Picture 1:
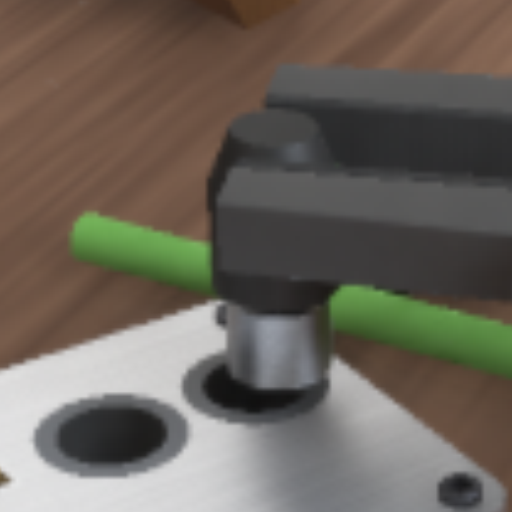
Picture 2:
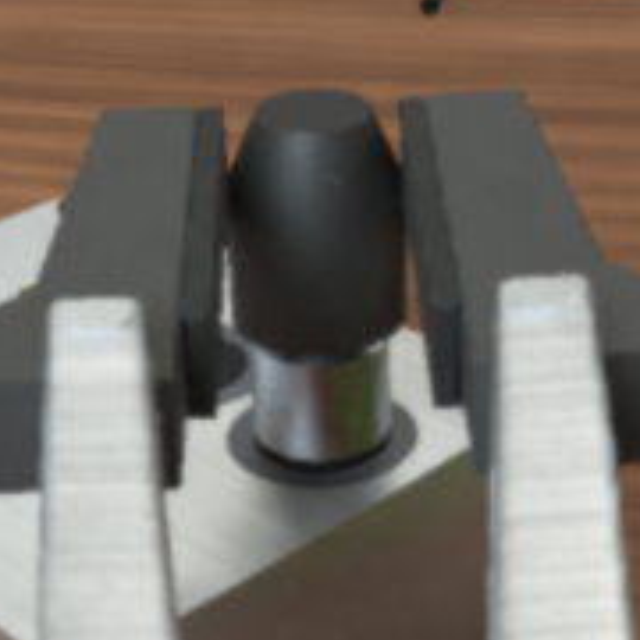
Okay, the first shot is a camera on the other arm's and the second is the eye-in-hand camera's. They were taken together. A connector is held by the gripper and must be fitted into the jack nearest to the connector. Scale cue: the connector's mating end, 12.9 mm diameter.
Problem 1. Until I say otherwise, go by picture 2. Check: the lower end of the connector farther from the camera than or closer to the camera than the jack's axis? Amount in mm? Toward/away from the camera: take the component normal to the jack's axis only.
closer, 3.1 mm
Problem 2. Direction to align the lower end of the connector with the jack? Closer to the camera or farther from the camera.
farther
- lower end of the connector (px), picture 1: [280, 376]
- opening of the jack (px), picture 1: [255, 384]
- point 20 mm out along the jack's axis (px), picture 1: [250, 245]
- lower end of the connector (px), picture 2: [322, 440]
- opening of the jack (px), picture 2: [322, 435]
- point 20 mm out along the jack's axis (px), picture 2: [314, 255]
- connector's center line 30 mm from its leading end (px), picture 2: [314, 156]
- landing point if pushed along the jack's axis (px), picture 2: [323, 452]
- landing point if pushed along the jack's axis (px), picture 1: [280, 386]
